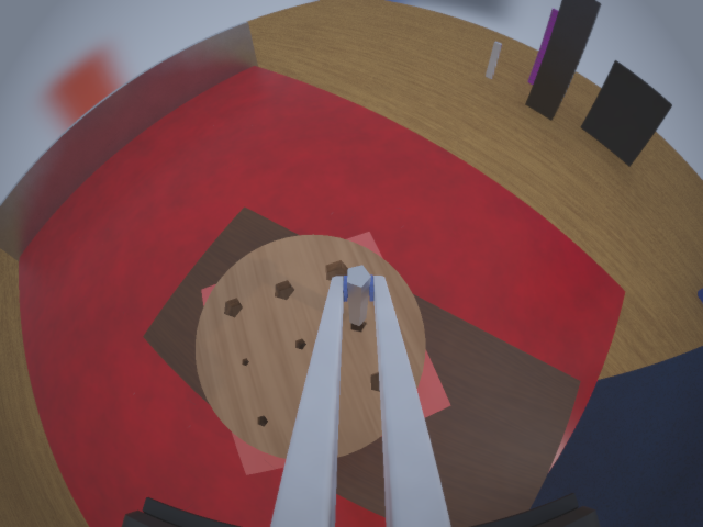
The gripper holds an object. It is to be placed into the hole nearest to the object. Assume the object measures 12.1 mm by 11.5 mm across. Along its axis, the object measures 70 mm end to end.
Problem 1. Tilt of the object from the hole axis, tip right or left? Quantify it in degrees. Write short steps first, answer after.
Tip at (357, 317)
50 mm back along its center line: (357, 291)
If it were straight, that would be at (356, 291)
The difference has a component of 1.1 px right
At about 1.83 px/mm, that's 1.1 / 1.83 = 0.6 mm
Its top leans asin(0.6 / 50) = 1° that way, so its tip points left
Answer: 1° left

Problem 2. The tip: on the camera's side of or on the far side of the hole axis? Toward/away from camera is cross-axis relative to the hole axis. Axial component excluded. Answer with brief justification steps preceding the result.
Tip at (357, 317), hole at (357, 323)
Gap along the axis ≈ 9.8 mm
Pushed straight in, it lands at (357, 321)
Its miss has a component of 2.1 px away from the camera
Scale that way ≈ 1.29 px/mm
Offset = 2.1 / 1.29 = 1.6 mm
Answer: far side

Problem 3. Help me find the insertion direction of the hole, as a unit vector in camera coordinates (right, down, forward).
[0.02, 0.46, 0.89]

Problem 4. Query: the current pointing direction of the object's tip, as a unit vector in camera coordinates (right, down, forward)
[0.01, 0.47, 0.88]

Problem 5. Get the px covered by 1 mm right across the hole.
1.4
